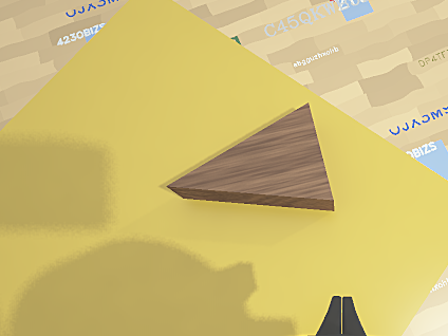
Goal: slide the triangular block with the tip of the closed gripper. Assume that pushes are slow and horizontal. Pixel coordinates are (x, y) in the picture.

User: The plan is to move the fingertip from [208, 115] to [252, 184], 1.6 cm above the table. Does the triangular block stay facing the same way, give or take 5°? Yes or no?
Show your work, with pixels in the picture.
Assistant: In the picture, it goes mostly down.
The center of mass is at [273, 169].
The push's line passes left of the center of mass.
Pushing down, left of the center of mass, turns it counterclockwise.
Answer: No
